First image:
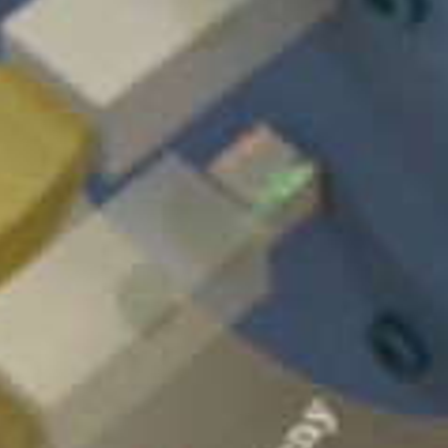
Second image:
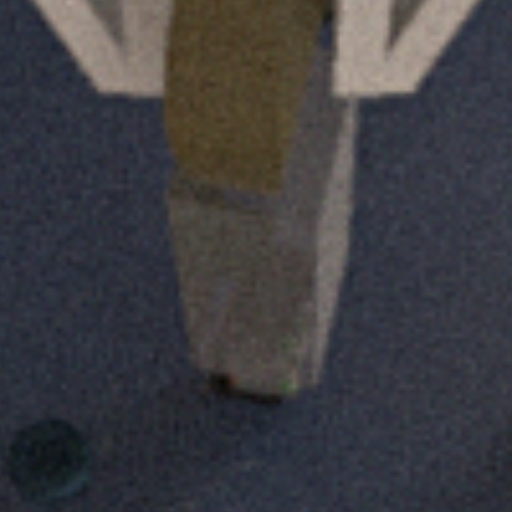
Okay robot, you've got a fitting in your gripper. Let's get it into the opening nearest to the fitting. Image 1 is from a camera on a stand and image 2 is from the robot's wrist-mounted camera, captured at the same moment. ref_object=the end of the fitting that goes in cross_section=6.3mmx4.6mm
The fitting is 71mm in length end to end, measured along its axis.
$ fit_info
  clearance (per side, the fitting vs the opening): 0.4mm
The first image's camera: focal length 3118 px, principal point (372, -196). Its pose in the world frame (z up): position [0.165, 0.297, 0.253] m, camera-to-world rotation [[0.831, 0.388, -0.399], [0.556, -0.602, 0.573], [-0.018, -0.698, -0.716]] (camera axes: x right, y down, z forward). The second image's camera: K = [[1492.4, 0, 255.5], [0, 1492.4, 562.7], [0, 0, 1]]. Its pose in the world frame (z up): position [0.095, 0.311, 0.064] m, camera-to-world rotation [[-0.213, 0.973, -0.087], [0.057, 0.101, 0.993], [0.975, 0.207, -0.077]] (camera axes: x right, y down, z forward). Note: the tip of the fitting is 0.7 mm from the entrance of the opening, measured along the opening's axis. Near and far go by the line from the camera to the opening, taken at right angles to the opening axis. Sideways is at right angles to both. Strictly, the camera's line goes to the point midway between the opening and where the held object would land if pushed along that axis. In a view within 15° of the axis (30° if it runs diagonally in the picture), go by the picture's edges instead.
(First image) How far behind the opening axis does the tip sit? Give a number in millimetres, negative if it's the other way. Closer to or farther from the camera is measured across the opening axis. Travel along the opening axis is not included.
-1

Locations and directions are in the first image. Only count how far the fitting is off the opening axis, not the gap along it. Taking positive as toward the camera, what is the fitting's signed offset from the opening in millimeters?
+1 mm

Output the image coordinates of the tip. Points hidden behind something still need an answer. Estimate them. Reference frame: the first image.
(291, 161)

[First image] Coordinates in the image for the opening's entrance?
(298, 168)

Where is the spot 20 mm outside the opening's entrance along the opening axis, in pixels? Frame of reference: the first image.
(114, 317)

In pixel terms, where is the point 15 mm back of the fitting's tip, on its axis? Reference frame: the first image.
(155, 274)

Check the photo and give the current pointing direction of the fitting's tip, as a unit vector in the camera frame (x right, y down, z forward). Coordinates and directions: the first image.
[0.70, -0.53, 0.48]

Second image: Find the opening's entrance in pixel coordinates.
(251, 354)

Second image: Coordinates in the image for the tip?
(273, 355)

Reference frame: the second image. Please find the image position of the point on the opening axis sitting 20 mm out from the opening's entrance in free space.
(245, 220)

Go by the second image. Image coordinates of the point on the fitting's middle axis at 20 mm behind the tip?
(267, 221)

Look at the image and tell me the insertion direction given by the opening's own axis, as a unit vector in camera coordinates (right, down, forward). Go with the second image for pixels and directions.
[0.02, 0.28, 0.96]

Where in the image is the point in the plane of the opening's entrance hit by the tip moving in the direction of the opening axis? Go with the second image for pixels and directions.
(273, 359)

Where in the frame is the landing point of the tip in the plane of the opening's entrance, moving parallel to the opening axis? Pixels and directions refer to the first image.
(298, 156)

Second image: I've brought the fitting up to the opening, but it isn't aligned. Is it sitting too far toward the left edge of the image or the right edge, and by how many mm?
The right edge, 2 mm
